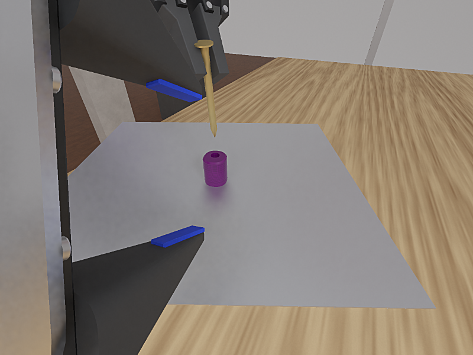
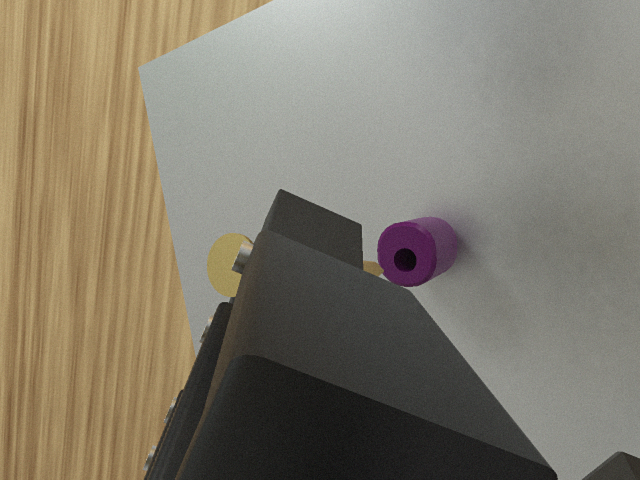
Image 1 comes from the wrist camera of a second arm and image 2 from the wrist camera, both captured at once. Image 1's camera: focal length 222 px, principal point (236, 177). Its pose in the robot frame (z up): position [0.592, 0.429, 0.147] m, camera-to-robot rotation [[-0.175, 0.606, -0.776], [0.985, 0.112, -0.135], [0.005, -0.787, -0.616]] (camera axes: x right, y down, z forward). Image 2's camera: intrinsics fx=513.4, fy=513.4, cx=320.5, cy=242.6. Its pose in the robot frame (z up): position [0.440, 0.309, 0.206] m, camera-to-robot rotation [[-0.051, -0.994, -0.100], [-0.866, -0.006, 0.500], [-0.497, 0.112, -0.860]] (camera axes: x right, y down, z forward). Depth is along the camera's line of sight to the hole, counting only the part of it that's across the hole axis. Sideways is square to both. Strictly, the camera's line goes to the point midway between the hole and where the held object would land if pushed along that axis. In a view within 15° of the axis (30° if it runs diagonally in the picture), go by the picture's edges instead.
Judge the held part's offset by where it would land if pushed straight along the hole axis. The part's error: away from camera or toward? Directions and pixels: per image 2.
Away from the camera.
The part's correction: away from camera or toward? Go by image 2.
Toward the camera.
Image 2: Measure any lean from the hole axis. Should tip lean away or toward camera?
toward
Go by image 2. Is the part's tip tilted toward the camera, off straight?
No.
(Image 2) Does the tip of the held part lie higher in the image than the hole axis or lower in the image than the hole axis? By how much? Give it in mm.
0.6 mm lower
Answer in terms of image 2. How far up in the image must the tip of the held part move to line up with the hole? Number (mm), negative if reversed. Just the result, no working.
0.6
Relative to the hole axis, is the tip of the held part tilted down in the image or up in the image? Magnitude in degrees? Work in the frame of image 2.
9.3° down
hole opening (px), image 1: (215, 155)
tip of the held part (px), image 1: (214, 137)
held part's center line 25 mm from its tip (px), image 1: (212, 113)
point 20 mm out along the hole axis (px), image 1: (214, 137)
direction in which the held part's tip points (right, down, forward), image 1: [0.02, 0.67, 0.74]
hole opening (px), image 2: (405, 260)
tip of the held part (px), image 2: (382, 270)
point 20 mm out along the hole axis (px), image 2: (383, 268)
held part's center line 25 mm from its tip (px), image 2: (349, 269)
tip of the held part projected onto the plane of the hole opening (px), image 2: (403, 262)
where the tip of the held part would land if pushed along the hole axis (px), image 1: (216, 154)
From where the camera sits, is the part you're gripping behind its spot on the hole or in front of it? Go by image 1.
Behind
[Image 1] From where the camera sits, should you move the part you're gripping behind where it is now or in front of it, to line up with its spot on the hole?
In front
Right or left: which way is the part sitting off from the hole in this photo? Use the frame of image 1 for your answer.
right
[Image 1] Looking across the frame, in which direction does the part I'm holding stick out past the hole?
To the right.
